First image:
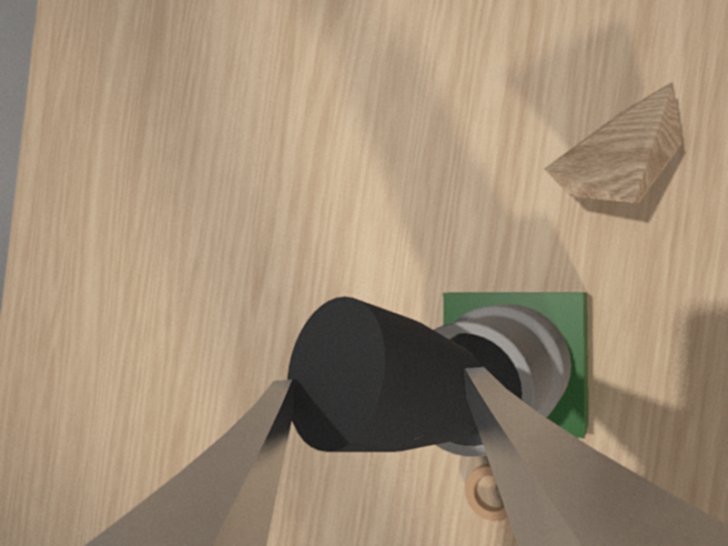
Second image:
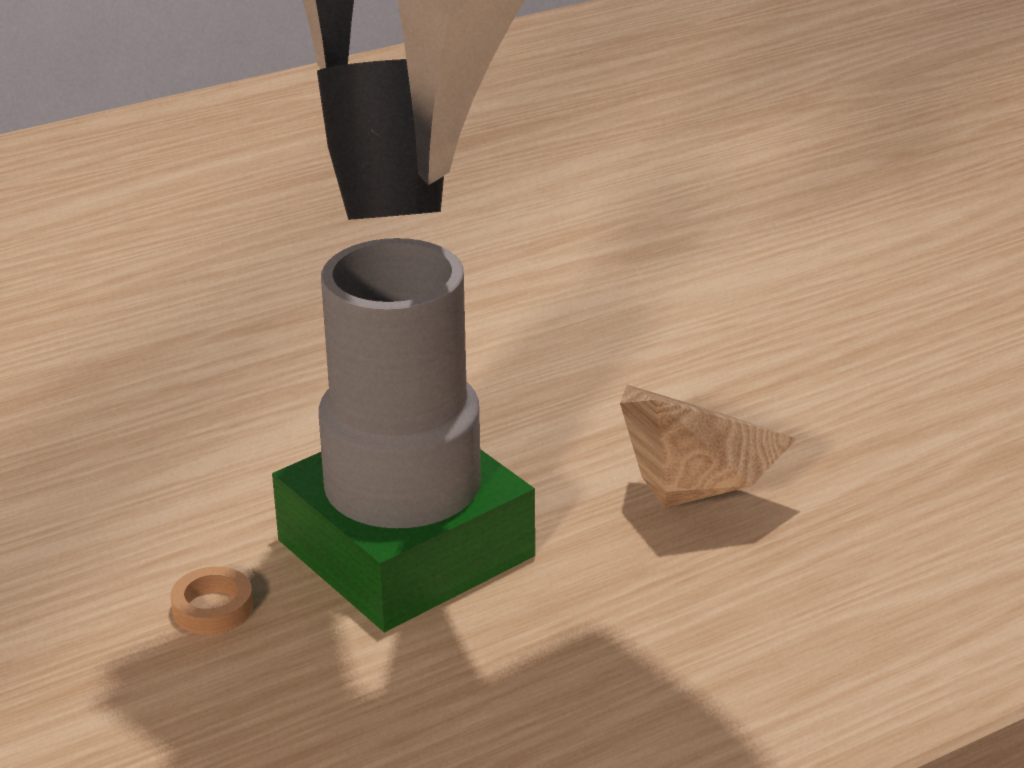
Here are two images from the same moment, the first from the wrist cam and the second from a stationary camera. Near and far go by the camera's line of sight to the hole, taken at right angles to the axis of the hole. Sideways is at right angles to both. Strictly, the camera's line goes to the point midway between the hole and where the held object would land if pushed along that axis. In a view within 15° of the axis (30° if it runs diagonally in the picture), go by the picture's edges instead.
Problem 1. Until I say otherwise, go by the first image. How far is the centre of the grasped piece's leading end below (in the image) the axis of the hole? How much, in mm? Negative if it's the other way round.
-1.5
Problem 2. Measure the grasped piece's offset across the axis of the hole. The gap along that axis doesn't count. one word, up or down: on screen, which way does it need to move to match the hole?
down
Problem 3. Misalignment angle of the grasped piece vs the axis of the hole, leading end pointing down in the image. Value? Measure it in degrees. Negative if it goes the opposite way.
25
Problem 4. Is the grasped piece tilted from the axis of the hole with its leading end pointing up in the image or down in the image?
down
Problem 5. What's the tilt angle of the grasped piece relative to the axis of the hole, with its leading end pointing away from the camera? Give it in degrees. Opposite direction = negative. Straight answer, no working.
-14
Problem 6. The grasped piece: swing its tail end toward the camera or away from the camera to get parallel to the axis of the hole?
toward
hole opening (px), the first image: x=464, y=389
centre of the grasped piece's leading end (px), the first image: x=448, y=392
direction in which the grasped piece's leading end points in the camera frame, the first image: [0.74, 0.25, 0.63]
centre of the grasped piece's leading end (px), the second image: x=394, y=215
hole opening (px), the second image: x=392, y=271
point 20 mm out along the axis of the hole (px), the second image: x=389, y=208
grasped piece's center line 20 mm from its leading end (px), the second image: x=387, y=142
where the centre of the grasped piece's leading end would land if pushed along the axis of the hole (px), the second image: x=397, y=269
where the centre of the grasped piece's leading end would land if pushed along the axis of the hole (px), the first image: x=464, y=383
